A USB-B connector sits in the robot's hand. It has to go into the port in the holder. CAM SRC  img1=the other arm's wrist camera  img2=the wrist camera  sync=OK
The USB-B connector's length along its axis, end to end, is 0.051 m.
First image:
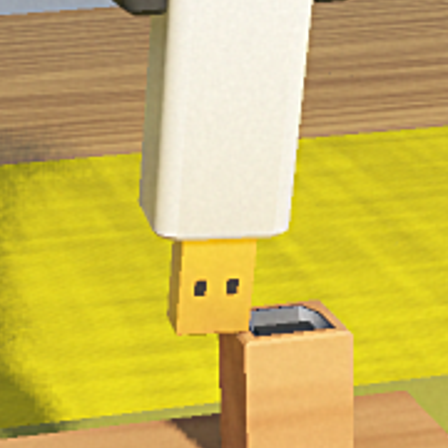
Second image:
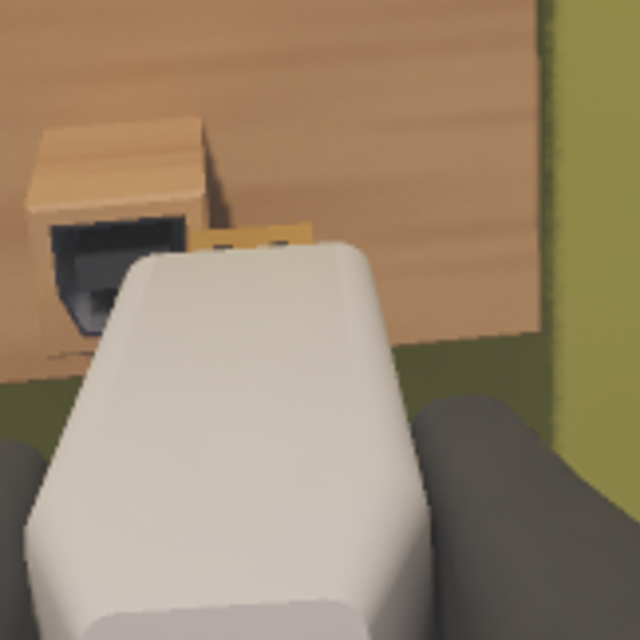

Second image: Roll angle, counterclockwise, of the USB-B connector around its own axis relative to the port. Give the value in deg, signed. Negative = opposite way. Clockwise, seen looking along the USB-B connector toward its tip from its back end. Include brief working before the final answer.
Across its tip, its midline runs from (196, 282) to (314, 274)
Matched to the port, that would run from (196, 282) to (314, 274)
So it's rolled about 0°
=> 0
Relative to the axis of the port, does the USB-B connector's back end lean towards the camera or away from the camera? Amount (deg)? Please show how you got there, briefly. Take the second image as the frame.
If it were straight, the USB-B connector would be seen about 24° from end-on
It's seen about 16° from end-on
Its back end leans 24 - 16 = 8° towards the camera, so its tip points away from the camera
=> 8 degrees towards
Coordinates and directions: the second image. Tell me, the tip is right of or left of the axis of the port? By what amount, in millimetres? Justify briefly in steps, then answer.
Tip at (255, 278), port at (123, 277)
Gap along the axis ≈ 0.9 mm
Pushed straight in, it lands at (255, 273)
Its miss has a component of 131.5 px right
Scale that way ≈ 14.76 px/mm
Offset = 131.5 / 14.76 = 8.9 mm
=> 8.9 mm right
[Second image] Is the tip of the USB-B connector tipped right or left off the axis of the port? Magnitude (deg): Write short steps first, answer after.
Tip at (255, 278)
30 mm back along its center line: (244, 450)
If it were straight, that would be at (292, 534)
The difference has a component of 45.8 px left
At about 21.04 px/mm, that's 45.8 / 21.04 = 2.2 mm
Its back end leans asin(2.2 / 30) = 4° that way, so its tip points right
=> 4 degrees right
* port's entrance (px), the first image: (284, 319)
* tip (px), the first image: (204, 319)
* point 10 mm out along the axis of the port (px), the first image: (282, 232)
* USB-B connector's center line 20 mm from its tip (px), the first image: (218, 149)
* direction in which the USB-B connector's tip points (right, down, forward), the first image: [-0.07, 0.91, 0.41]
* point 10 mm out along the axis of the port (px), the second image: (118, 344)
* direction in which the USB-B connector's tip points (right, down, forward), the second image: [-0.02, -0.16, 0.99]
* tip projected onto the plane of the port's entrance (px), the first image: (204, 327)
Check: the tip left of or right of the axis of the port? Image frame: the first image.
left
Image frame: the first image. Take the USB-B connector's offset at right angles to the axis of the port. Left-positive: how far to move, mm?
-8.7 mm
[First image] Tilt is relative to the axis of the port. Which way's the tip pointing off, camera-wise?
Away from the camera.
